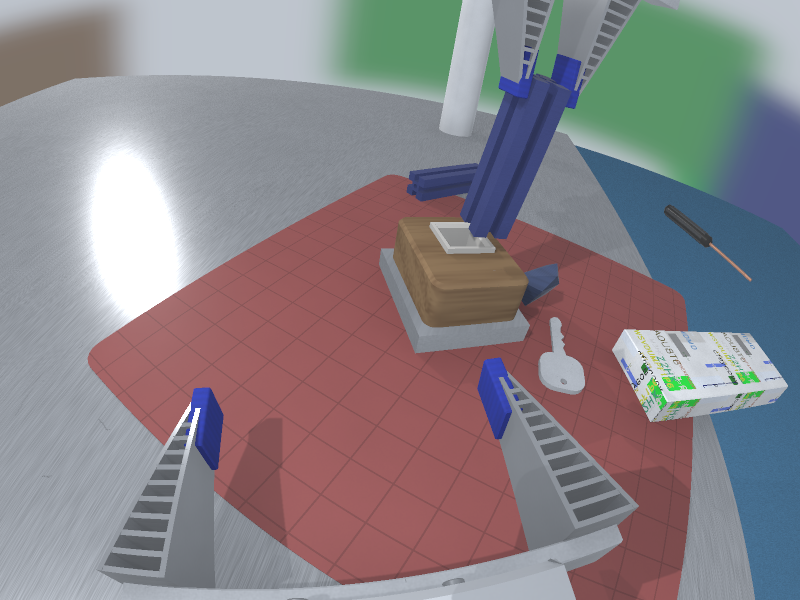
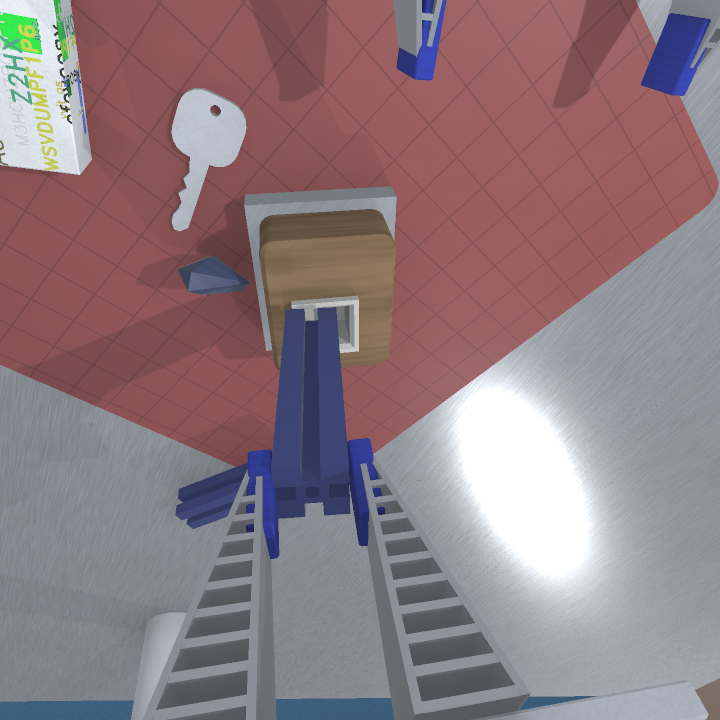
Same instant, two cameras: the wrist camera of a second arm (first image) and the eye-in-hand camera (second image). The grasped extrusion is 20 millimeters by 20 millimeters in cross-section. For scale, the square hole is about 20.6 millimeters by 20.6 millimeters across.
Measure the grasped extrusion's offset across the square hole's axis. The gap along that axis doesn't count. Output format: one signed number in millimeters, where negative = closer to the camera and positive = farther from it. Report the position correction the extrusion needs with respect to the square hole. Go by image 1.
3.3
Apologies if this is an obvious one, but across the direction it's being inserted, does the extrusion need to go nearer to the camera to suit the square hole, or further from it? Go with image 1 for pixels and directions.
further
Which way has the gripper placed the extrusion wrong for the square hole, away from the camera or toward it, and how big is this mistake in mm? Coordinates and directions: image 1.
Toward the camera, 3.3 mm.
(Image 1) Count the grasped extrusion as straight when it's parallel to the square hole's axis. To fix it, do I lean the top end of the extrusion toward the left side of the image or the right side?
Left side
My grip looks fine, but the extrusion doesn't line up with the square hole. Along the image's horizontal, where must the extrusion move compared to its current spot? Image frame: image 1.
To the left of it.
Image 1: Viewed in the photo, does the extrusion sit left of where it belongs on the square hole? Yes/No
No
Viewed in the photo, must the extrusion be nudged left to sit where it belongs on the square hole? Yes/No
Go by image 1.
Yes
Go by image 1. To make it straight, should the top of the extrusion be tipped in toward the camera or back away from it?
It should be tipped 3 degrees back away from the camera.
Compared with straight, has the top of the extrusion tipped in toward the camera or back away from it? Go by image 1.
It has tipped 3 degrees in toward the camera.
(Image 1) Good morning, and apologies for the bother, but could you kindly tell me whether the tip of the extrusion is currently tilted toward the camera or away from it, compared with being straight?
Away
